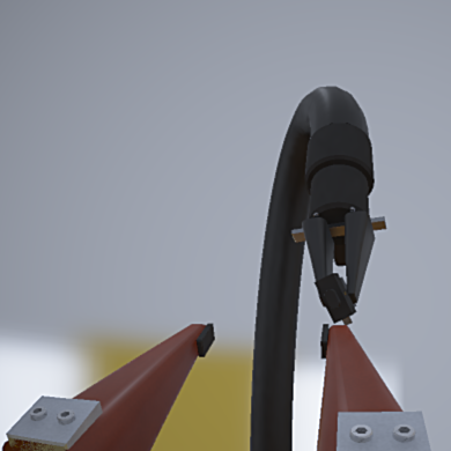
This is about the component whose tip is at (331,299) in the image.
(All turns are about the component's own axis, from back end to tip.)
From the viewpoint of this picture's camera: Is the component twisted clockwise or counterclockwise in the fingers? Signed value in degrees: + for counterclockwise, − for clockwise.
19
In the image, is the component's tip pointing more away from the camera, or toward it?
toward
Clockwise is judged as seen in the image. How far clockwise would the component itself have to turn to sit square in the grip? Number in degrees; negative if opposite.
19
